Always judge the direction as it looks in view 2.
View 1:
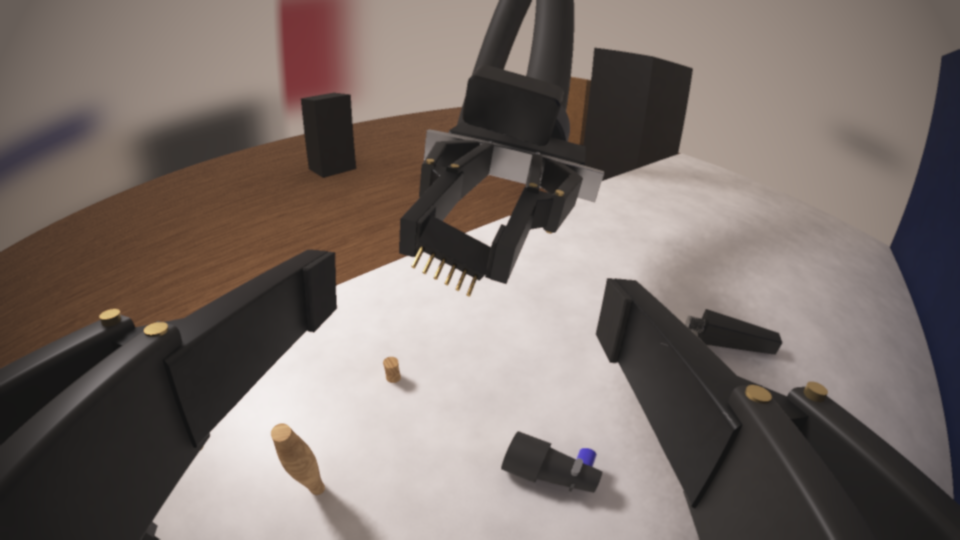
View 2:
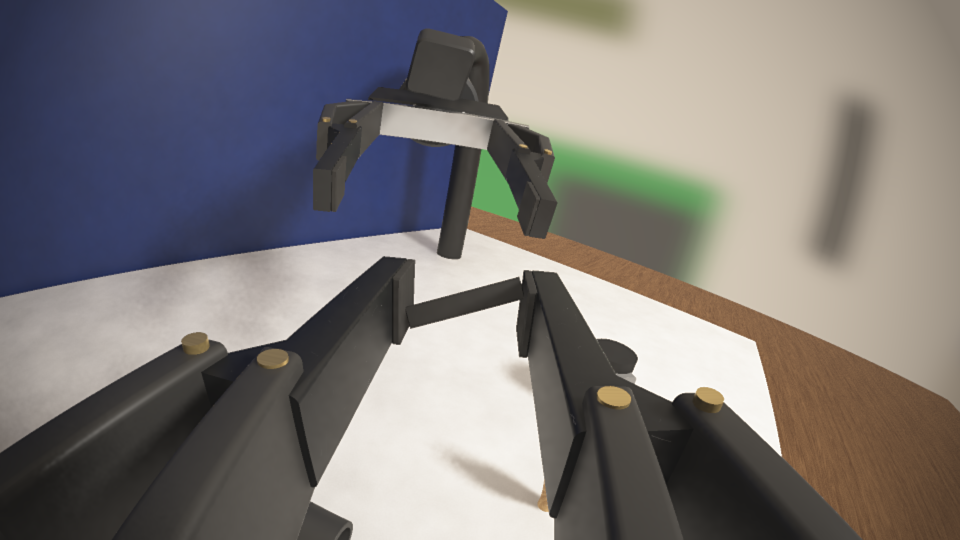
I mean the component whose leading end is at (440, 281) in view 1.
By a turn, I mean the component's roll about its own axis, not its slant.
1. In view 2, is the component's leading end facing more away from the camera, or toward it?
Away

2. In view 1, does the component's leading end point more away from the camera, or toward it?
Toward

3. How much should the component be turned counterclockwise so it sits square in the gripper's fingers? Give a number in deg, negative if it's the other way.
-20.4
